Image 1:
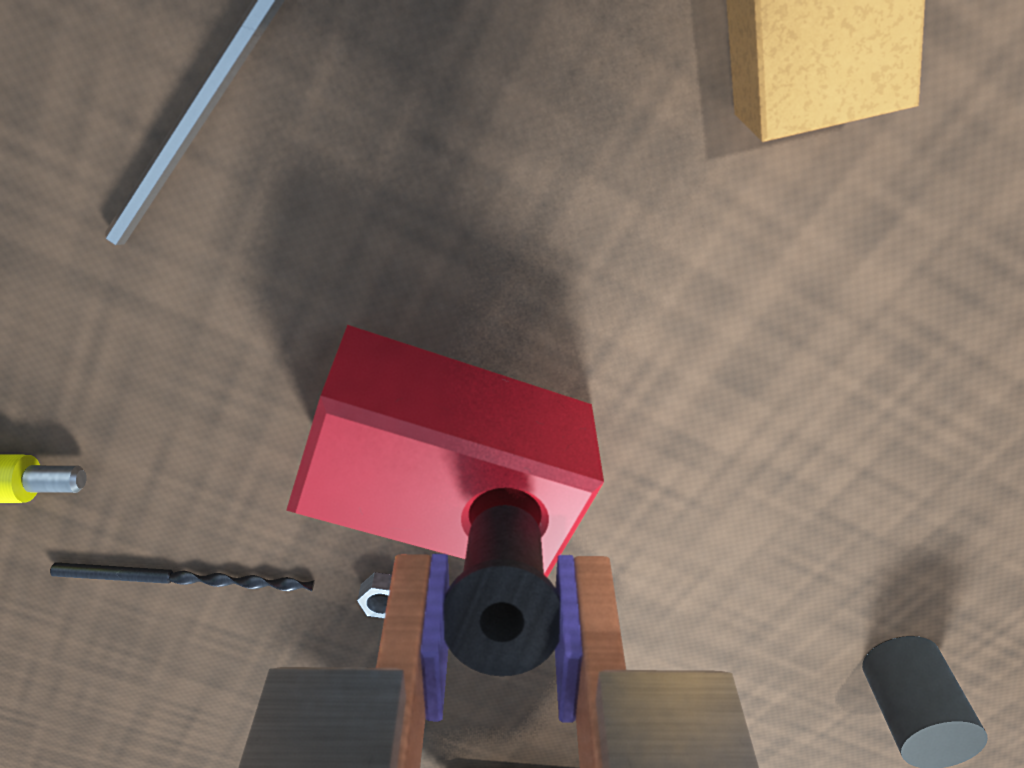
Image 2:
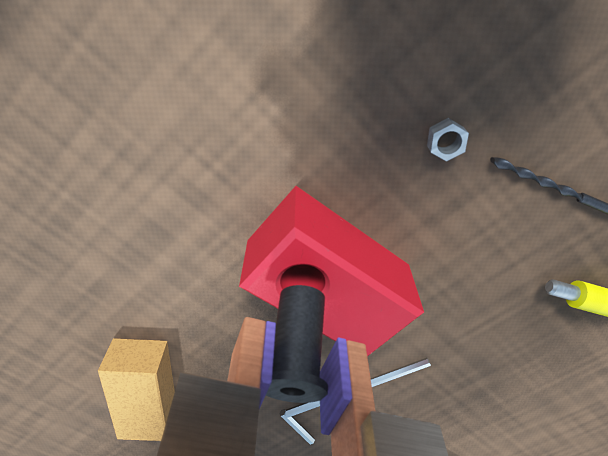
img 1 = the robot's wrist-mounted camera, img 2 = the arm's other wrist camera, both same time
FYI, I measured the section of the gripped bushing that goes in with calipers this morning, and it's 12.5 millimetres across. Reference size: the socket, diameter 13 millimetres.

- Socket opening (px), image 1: [505, 520]
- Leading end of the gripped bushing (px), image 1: [504, 539]
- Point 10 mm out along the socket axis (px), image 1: [504, 563]
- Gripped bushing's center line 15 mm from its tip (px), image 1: [503, 582]
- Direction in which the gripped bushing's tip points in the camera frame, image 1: [0.01, -0.24, 0.97]
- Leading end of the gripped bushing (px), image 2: [302, 296]
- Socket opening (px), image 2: [302, 285]
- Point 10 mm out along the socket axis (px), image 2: [302, 309]
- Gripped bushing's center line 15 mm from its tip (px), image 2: [297, 348]
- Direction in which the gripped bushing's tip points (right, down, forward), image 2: [0.09, -0.79, 0.61]
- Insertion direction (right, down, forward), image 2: [0.00, -0.55, 0.84]
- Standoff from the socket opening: 4.7 mm
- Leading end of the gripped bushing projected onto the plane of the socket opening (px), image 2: [302, 285]
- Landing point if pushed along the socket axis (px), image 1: [505, 519]
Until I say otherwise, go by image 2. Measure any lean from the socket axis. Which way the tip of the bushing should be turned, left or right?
It should be turned to the left.
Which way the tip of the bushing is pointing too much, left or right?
It points too much to the right.
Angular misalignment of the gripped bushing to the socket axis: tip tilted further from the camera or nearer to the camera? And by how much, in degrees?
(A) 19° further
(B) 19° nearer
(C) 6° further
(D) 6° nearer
B
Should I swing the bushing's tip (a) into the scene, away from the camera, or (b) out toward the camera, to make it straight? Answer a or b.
a
